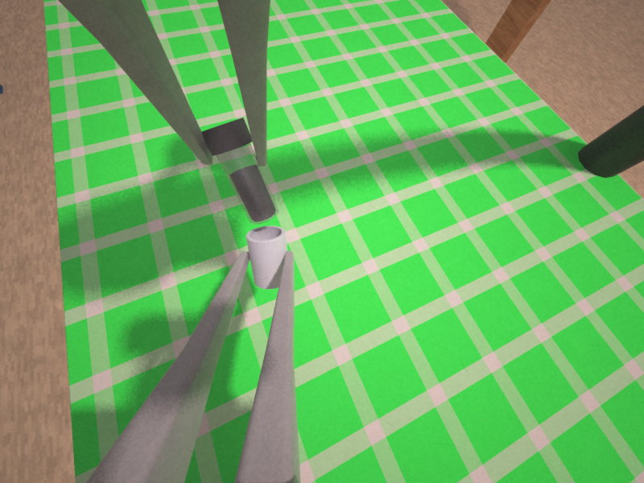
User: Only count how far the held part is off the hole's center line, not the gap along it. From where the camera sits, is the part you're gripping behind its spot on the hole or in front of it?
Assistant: Behind

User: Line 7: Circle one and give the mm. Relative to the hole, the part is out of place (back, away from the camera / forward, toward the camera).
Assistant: Back, away from the camera, 3.2 mm

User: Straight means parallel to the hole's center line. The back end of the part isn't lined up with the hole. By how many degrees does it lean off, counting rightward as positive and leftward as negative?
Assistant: -16°
